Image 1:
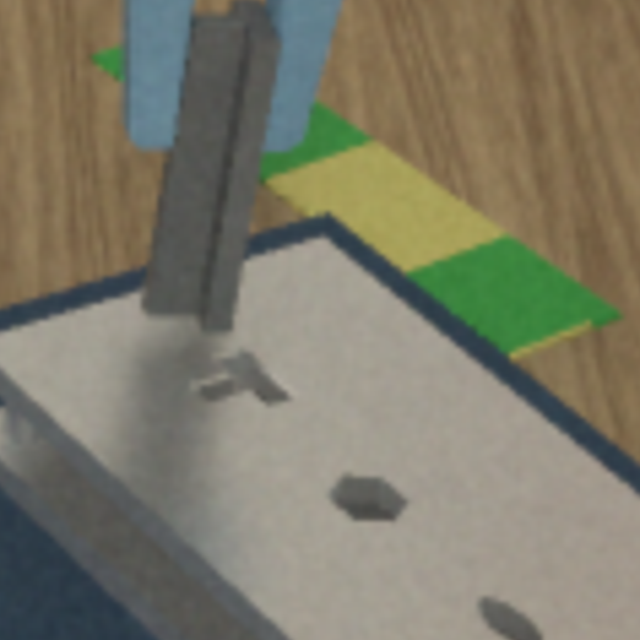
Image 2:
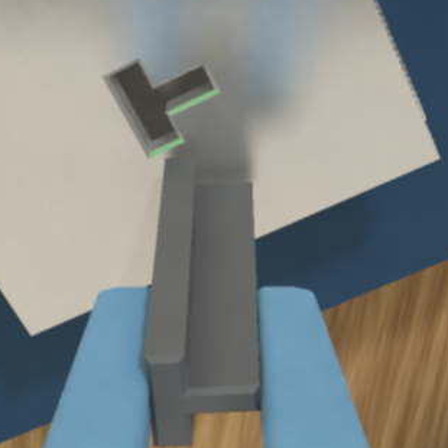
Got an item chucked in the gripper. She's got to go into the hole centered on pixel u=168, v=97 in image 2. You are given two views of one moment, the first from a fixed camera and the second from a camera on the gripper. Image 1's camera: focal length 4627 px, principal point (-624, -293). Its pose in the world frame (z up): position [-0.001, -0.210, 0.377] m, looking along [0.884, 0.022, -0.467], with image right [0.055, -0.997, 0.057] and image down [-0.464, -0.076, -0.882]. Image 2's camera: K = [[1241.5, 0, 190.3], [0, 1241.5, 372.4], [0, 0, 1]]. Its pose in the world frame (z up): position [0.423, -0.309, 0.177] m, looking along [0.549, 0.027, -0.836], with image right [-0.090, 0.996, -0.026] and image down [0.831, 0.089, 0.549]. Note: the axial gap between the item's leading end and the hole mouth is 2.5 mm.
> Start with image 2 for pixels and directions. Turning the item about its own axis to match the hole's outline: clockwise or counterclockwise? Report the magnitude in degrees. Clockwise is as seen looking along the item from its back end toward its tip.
Counterclockwise, 22.7°
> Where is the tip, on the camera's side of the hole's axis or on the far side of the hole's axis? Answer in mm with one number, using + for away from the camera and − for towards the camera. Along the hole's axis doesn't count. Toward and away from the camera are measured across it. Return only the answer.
10
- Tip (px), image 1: (181, 313)
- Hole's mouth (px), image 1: (235, 382)
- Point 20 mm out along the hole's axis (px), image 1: (258, 249)
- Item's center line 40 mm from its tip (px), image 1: (226, 45)
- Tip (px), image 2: (210, 193)
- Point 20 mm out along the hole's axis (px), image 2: (160, 168)
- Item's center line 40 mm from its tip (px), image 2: (205, 379)
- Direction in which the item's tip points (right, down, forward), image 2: [0.03, -0.55, 0.84]
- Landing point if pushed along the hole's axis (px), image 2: (210, 184)
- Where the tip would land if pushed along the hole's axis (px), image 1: (178, 330)
